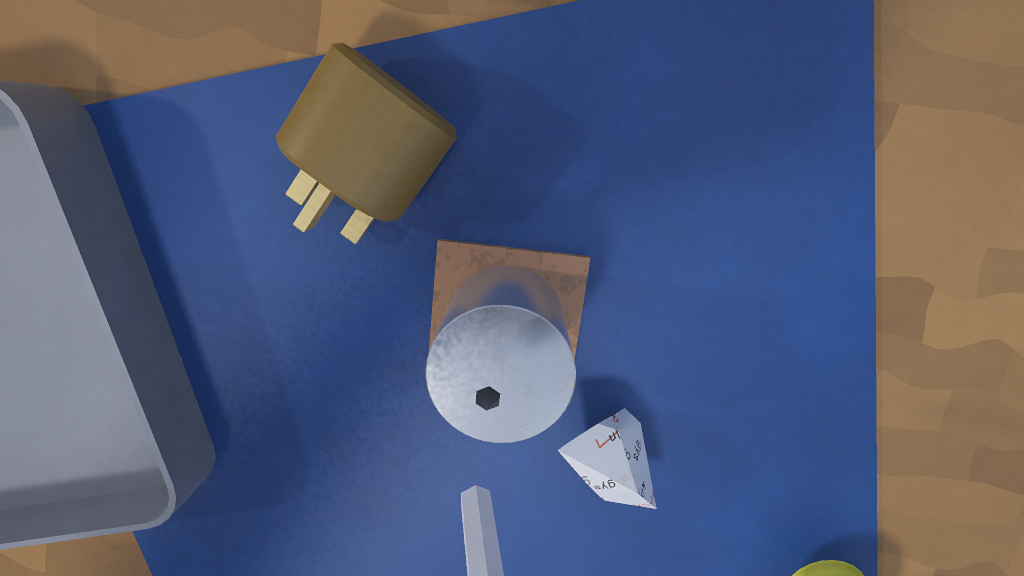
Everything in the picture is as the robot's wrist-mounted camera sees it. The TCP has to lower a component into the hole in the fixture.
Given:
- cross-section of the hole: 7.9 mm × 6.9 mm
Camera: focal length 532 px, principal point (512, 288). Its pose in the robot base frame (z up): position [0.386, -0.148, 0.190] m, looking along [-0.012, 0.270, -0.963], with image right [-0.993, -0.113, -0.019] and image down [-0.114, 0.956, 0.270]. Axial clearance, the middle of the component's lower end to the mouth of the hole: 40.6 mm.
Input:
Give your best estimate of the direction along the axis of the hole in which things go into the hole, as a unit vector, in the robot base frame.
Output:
[0.00, 0.00, -1.00]
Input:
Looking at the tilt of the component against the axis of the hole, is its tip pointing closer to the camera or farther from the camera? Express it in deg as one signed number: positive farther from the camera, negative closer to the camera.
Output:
-5.7
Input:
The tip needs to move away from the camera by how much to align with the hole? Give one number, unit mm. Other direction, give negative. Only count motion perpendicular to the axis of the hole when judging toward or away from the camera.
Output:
-2
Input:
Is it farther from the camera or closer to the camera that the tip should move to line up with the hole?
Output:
Closer
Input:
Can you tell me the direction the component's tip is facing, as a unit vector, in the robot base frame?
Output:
[0.19, -0.10, -0.98]
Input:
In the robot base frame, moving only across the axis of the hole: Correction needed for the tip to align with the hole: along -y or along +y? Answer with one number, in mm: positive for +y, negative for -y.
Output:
-2
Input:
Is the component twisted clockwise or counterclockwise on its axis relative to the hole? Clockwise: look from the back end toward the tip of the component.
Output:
Counterclockwise
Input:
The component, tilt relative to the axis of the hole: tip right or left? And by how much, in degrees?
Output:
11.0 degrees left
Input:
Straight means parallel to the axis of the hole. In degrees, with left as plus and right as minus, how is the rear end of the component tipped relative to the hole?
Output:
-11.0°
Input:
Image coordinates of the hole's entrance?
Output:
(487, 398)
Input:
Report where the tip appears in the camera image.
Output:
(475, 497)
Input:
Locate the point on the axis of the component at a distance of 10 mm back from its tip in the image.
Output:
(480, 534)
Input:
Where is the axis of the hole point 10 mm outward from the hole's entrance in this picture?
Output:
(485, 415)
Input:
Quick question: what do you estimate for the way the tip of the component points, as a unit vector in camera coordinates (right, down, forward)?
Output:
[-0.16, -0.38, 0.91]
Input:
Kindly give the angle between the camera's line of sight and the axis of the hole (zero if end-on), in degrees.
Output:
27.6
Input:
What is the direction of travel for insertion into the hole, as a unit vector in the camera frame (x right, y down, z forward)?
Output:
[0.02, -0.27, 0.96]
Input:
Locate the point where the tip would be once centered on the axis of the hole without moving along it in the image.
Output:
(475, 487)
